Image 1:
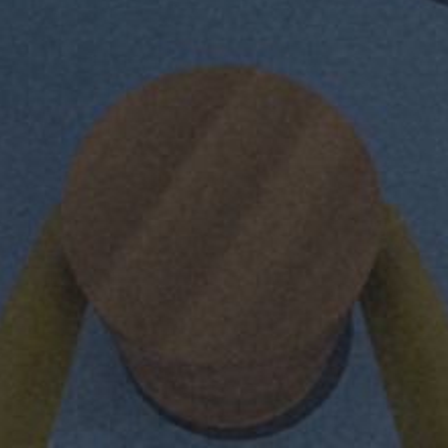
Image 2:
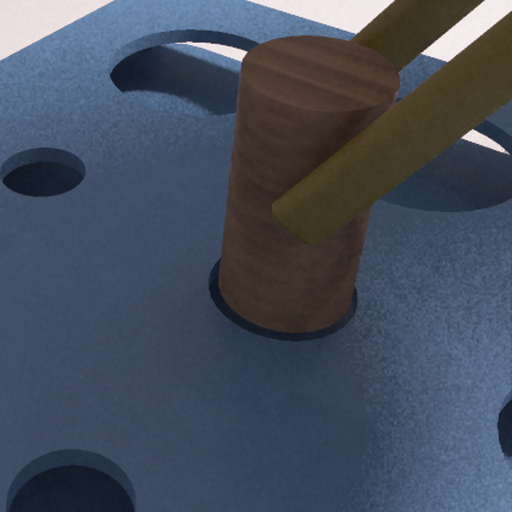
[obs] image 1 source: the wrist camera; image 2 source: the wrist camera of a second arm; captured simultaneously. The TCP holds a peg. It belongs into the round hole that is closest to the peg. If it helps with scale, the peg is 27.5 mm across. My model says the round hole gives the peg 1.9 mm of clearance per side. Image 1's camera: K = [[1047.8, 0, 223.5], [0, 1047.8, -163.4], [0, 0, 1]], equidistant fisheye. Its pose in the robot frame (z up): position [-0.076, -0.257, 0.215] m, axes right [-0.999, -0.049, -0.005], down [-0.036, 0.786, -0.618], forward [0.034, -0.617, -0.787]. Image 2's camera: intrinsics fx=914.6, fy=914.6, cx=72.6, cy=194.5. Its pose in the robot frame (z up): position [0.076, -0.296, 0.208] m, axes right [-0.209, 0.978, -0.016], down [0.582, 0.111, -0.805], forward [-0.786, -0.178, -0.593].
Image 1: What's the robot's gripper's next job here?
It's lined up and straight, so slide it straight in.
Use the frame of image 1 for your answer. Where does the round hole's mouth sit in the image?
(234, 326)
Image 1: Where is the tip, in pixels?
(227, 325)
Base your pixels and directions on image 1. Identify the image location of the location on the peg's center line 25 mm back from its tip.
(224, 280)
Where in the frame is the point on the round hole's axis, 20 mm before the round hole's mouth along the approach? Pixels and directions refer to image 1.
(235, 292)
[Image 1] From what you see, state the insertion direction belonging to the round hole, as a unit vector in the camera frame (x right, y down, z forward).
[0.00, 0.62, 0.79]
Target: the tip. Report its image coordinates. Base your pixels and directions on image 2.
(284, 285)
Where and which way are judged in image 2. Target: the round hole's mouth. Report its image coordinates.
(282, 288)
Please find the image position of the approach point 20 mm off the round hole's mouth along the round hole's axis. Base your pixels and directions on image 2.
(294, 213)
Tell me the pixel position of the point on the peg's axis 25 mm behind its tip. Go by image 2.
(299, 190)
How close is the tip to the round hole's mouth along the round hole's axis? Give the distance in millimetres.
1.6 mm
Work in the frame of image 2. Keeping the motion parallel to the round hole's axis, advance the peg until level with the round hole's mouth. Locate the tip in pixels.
(283, 291)
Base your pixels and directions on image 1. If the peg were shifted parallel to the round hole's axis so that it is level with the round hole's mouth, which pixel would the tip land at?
(227, 327)
